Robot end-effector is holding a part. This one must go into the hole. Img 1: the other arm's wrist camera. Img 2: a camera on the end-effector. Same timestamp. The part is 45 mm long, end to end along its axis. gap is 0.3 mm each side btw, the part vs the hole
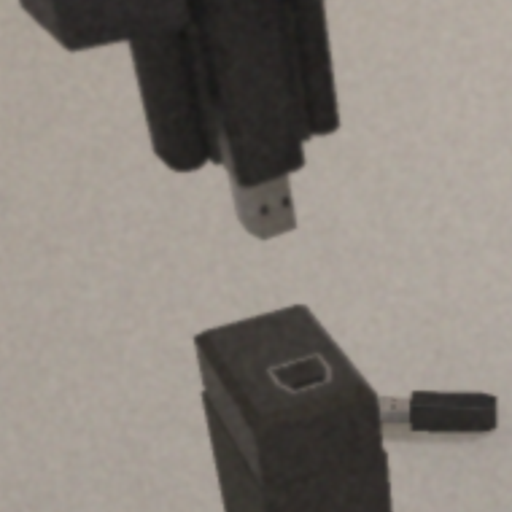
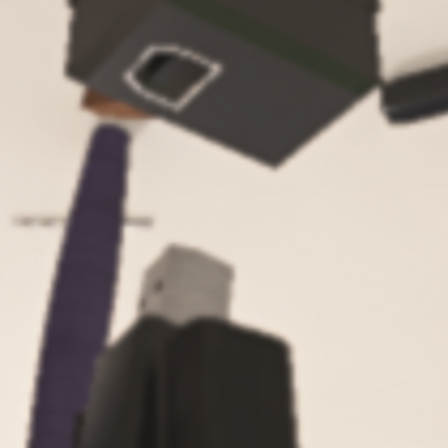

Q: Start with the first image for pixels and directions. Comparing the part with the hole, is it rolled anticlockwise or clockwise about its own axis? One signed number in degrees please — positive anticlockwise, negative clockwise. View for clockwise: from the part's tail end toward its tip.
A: 3
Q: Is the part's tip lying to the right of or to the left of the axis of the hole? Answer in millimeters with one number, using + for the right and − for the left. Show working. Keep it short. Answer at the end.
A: Tip at [270, 223], hole at [302, 374]
Gap along the axis ≈ 27.4 mm
Pushed straight in, it lands at [291, 368]
Its miss has a component of 9.9 px to the left
Scale that way ≈ 6.05 px/mm
Offset = 9.9 / 6.05 = 1.6 mm
So: -1.6
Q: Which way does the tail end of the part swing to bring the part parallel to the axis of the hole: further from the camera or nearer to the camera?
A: further
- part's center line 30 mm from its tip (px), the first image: [237, 49]
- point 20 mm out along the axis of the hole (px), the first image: [288, 270]
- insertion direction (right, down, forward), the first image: [0.01, 0.82, 0.57]
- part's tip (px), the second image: [186, 270]
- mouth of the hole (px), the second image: [169, 75]
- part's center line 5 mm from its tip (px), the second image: [181, 305]
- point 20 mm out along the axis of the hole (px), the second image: [164, 210]
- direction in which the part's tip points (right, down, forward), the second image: [0.14, -0.67, 0.73]
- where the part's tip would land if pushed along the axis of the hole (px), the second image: [190, 78]
